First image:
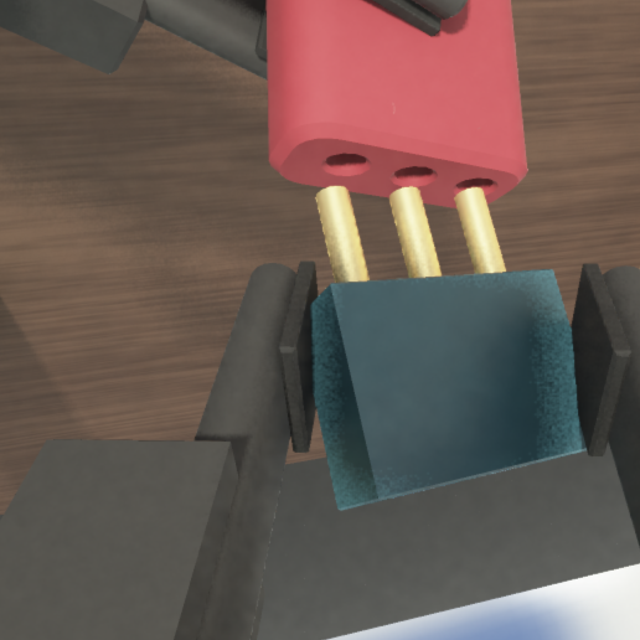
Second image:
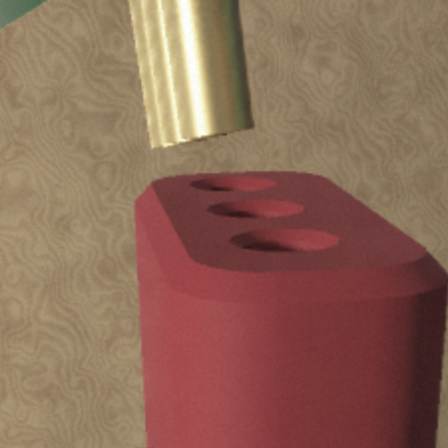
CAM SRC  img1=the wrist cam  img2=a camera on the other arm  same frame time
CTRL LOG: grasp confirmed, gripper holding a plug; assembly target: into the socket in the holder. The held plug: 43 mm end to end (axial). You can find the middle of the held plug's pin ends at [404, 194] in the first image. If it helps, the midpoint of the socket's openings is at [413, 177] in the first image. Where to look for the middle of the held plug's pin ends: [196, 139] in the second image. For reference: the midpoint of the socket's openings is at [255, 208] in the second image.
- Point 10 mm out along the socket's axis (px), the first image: [417, 235]
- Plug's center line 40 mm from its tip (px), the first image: [471, 453]
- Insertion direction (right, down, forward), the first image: [-0.05, -0.98, 0.20]
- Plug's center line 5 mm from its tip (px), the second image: [185, 65]
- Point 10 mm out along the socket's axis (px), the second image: [255, 71]
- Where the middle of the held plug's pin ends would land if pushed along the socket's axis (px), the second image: [198, 223]
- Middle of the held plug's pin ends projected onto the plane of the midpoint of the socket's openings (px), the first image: [402, 158]
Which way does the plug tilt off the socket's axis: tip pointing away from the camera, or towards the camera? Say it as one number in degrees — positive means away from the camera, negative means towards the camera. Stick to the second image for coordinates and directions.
-8
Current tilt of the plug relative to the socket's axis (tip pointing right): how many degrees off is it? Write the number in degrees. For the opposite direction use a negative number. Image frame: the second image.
+7
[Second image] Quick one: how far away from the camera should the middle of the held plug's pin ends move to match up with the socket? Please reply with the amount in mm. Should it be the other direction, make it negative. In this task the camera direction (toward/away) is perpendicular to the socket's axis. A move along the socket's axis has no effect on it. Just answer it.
+5.6
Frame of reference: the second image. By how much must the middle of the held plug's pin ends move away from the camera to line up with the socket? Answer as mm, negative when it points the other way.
+5.6
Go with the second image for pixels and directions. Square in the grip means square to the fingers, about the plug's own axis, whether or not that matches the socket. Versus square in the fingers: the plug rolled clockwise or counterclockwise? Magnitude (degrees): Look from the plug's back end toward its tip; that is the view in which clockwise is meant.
Clockwise, 28 degrees
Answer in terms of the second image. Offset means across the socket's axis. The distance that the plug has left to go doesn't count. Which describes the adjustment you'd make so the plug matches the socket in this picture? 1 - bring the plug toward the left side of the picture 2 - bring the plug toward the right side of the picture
2
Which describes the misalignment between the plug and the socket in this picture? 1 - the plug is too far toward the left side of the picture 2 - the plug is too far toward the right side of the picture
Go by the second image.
1
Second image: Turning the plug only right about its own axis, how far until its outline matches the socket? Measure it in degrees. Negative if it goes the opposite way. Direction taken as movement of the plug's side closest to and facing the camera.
0
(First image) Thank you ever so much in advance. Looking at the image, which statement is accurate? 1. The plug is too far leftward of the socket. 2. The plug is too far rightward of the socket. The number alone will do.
1
